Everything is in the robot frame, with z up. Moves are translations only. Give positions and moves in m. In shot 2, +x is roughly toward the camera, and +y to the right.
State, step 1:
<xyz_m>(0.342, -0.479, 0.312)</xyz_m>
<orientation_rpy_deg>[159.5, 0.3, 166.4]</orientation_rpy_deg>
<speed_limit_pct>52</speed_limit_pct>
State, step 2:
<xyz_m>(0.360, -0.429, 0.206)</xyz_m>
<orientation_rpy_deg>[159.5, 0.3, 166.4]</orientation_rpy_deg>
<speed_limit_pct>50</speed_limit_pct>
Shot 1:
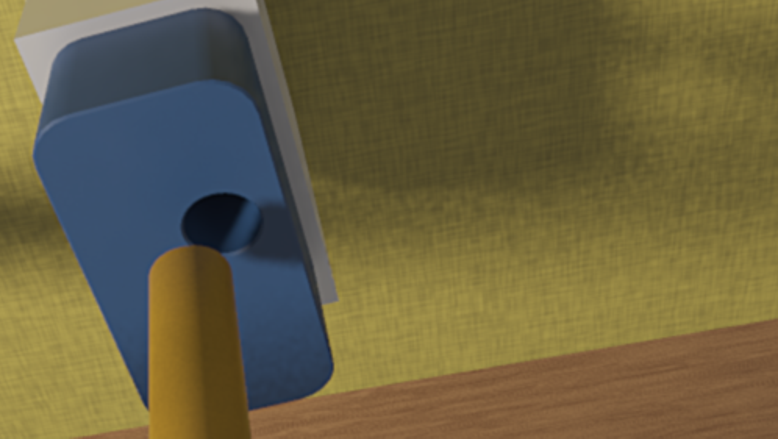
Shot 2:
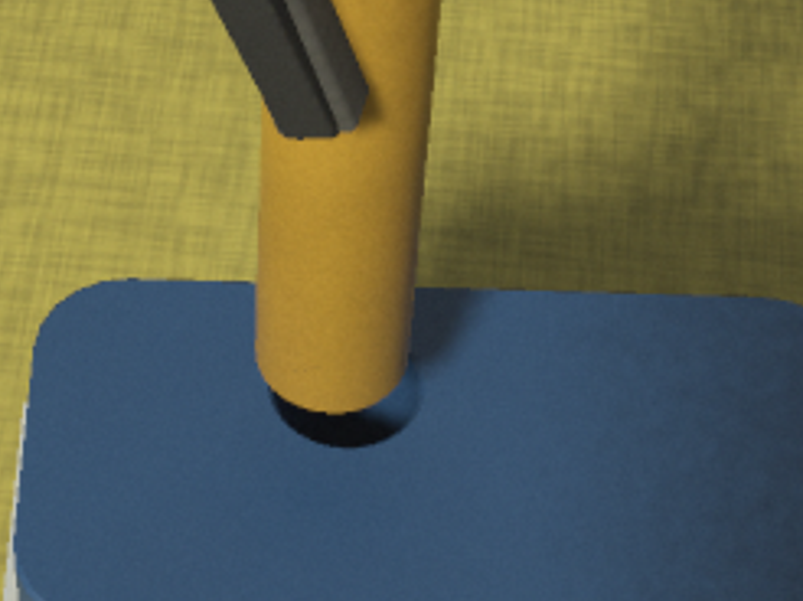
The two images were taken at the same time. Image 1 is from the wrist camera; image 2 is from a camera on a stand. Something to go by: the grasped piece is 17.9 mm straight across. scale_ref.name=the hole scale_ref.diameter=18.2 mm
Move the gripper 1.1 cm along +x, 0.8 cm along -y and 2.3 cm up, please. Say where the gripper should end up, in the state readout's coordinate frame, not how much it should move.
(0.371, -0.437, 0.229)
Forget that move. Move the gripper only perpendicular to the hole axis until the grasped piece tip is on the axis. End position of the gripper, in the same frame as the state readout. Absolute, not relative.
(0.353, -0.427, 0.206)
